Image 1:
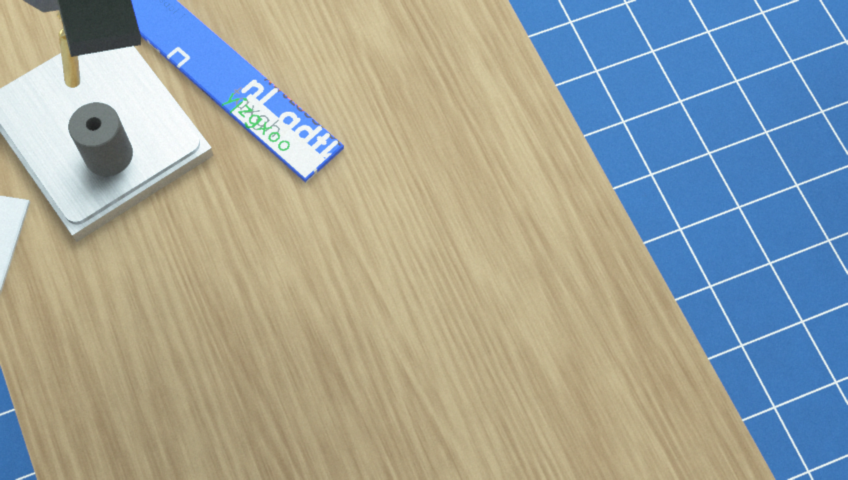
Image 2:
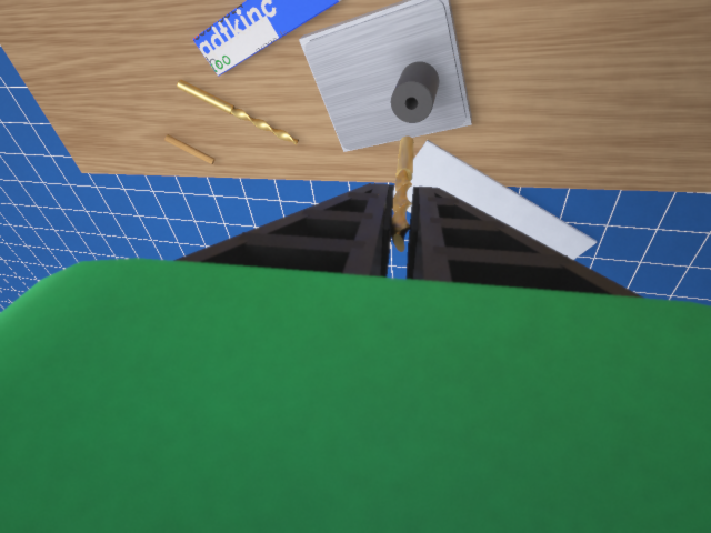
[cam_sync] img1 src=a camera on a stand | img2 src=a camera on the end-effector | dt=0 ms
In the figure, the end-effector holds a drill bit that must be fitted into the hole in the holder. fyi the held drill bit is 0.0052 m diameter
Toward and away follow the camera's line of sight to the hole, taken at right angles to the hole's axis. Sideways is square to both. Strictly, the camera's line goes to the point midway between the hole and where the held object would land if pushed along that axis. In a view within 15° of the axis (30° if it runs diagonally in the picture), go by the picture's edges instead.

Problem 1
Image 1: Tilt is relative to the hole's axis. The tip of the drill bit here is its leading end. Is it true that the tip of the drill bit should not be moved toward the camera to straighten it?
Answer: No

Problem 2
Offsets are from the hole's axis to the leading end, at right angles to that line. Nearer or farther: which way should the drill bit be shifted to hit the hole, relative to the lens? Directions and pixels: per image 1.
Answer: Farther

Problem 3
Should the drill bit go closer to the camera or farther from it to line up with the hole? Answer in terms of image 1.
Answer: Farther

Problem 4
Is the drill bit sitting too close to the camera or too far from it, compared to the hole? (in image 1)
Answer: Too close

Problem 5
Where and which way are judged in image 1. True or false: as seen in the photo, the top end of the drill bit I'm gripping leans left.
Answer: False
